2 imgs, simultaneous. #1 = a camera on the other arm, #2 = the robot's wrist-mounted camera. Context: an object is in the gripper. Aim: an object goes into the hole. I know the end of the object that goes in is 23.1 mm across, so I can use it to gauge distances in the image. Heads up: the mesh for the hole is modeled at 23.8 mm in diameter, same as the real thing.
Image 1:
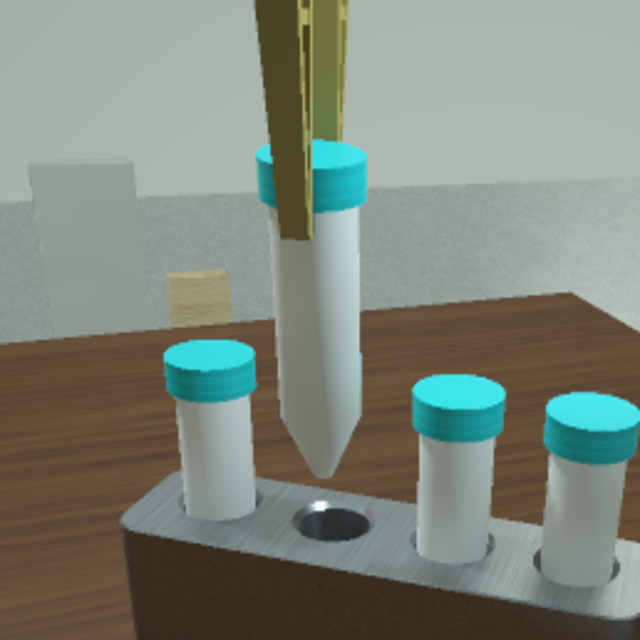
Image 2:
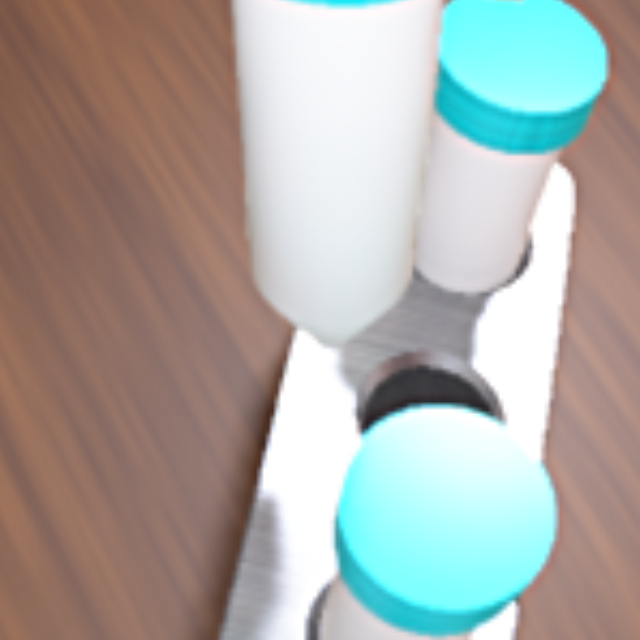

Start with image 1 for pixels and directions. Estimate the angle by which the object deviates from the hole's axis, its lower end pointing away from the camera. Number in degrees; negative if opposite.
+4.2

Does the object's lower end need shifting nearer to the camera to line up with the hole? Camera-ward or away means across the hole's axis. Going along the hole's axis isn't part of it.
No

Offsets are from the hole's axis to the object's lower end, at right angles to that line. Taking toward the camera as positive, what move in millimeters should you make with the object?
-20.4 mm

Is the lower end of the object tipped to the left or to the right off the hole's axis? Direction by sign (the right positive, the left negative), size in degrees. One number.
+0.6

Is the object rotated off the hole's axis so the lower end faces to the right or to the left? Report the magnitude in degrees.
Right, 0.6°
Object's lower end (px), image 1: (323, 473)
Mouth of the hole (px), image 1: (334, 520)
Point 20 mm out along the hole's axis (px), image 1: (333, 466)
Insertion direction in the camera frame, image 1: [-0.06, 0.88, 0.47]
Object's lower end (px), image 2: (329, 334)
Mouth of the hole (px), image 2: (431, 419)
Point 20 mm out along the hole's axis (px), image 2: (451, 361)
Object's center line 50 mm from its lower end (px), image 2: (335, 123)
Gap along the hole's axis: 27.8 mm
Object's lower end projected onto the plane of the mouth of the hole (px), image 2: (314, 417)
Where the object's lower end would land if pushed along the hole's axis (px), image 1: (324, 552)

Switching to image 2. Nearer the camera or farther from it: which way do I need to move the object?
Farther from it.
